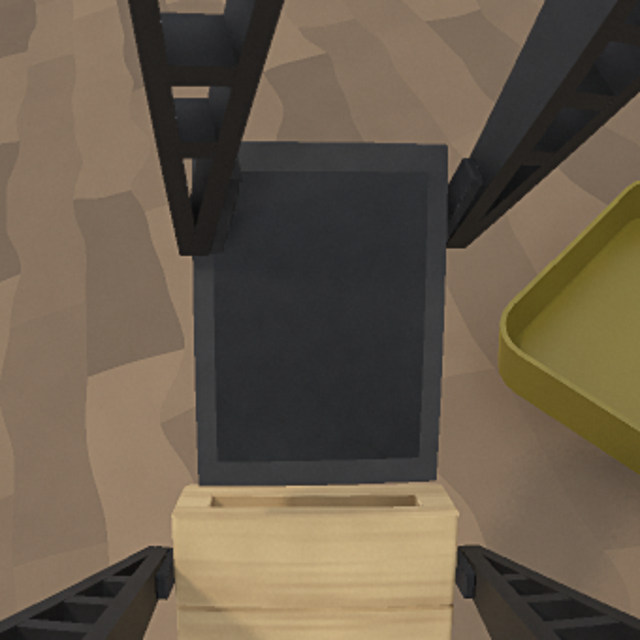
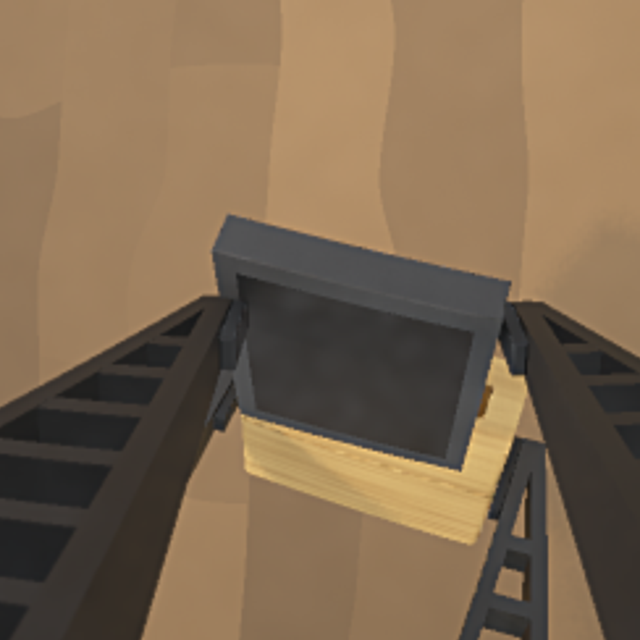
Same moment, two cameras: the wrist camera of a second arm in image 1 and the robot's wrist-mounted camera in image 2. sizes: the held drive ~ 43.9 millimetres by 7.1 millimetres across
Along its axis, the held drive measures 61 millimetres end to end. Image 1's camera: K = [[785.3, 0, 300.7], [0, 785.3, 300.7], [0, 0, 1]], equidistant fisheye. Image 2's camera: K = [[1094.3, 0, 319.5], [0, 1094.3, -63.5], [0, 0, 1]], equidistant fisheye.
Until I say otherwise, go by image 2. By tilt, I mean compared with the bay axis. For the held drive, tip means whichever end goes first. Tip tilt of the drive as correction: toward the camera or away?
As correction, the tip should be tilted 6° toward the camera.

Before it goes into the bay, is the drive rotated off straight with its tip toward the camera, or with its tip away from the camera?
It's rotated with its tip away from the camera.

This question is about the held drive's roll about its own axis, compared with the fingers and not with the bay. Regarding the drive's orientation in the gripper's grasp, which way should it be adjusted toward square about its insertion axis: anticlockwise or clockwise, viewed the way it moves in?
Anticlockwise

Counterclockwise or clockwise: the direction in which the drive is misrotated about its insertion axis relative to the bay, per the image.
counterclockwise

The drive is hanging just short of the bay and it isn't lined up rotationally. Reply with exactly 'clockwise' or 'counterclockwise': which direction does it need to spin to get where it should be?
clockwise

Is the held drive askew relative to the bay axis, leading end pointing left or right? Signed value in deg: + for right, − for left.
1

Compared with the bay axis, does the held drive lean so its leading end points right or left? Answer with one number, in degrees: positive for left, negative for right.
-1

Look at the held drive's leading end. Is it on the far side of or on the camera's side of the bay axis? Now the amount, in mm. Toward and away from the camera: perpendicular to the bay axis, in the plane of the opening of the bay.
camera's side, 21 mm
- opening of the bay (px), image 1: (314, 501)
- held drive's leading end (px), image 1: (317, 478)
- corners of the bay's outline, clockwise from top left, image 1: (213, 494), (415, 494), (420, 505), (209, 506)
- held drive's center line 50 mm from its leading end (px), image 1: (319, 208)
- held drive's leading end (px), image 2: (354, 429)
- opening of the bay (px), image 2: (386, 372)
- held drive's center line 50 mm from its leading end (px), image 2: (359, 304)
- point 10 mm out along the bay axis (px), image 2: (389, 347)
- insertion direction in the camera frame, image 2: [-0.02, 0.81, 0.59]
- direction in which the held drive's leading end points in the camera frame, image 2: [0.01, 0.75, 0.66]
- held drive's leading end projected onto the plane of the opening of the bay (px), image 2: (351, 455)
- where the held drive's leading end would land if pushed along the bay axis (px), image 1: (317, 536)

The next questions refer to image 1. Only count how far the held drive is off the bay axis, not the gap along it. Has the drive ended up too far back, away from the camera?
No

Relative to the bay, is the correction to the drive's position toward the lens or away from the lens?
Away from the lens
